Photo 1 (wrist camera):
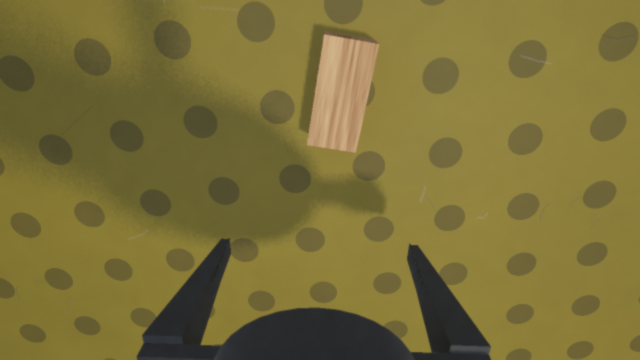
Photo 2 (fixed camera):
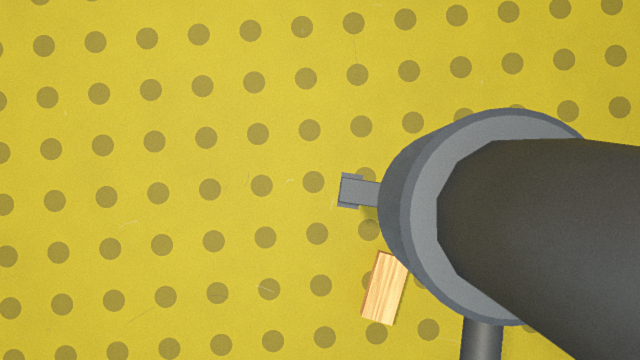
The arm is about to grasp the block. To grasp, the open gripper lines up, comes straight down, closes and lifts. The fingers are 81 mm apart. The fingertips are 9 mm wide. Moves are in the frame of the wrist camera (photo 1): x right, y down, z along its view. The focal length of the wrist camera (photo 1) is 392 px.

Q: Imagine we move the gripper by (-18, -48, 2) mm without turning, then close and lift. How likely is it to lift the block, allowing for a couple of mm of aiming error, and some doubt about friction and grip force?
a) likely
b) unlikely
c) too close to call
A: b
